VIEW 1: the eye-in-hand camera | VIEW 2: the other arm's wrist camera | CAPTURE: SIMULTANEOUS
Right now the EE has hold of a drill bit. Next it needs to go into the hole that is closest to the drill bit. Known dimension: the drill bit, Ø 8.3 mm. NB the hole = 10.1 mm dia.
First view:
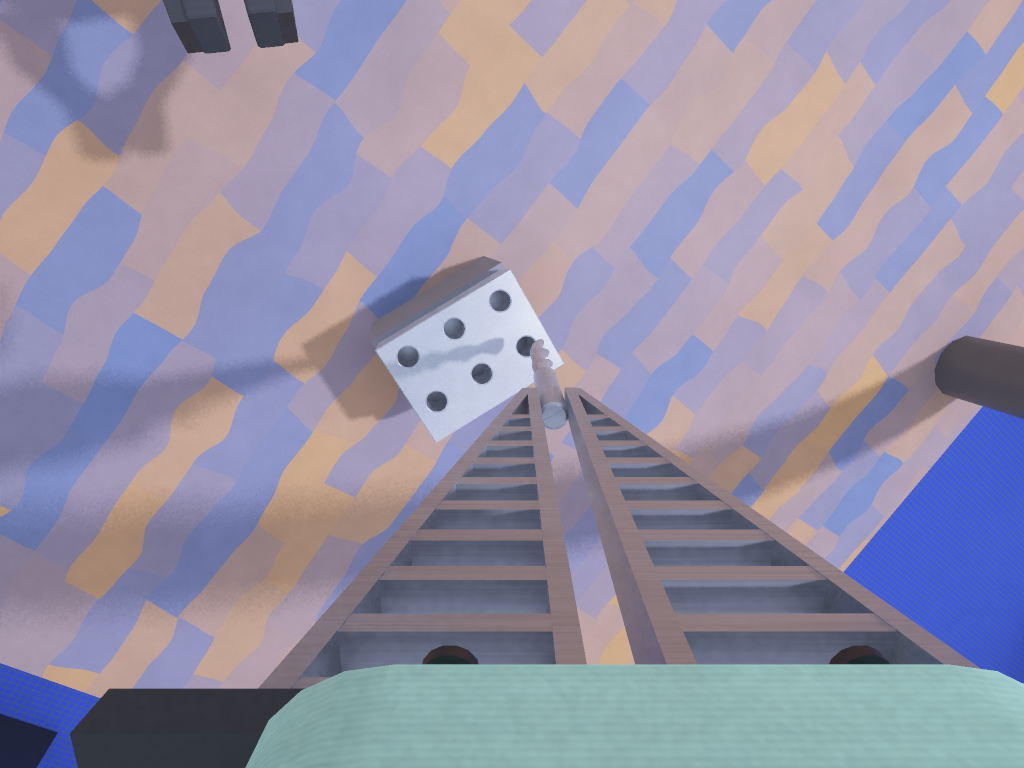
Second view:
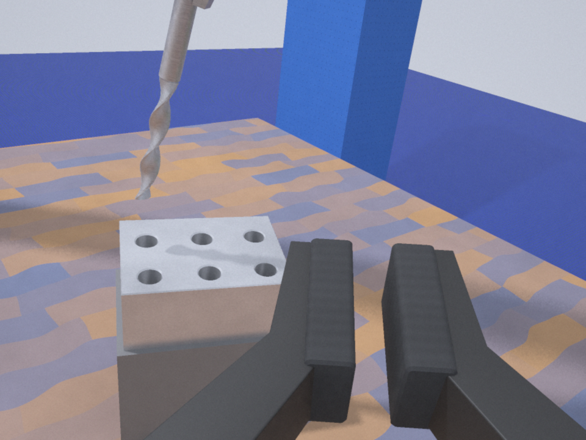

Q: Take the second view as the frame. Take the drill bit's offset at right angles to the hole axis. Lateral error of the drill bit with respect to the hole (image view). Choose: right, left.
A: Left
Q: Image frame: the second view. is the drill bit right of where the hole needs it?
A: no
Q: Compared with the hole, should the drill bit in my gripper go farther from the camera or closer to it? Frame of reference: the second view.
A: It should go farther from the camera.
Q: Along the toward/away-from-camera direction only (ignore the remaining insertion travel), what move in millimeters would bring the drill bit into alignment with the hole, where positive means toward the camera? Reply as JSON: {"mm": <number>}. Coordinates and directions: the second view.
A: {"mm": -2.0}
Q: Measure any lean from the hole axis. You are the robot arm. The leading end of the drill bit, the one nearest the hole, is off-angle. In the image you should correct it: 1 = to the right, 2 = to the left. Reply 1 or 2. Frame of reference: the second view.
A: 1
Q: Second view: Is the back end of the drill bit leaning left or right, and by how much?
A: Right, 11°
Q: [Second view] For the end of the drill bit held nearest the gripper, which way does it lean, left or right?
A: right
